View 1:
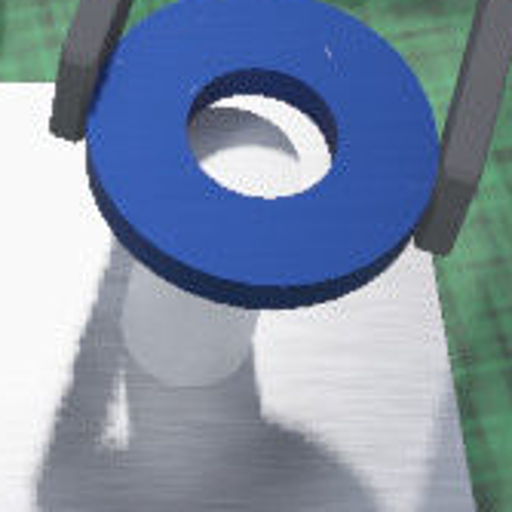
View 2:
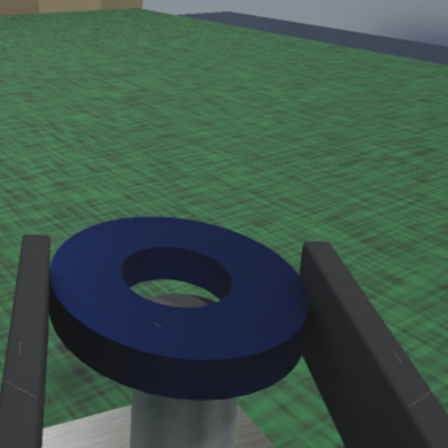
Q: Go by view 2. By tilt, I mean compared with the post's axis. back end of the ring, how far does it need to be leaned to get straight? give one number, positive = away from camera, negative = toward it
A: +2°
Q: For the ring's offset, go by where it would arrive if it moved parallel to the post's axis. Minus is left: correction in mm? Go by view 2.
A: 3.1 mm
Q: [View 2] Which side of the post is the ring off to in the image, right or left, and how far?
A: Left, 3.1 mm
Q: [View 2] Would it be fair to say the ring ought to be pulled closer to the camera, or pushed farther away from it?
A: pushed
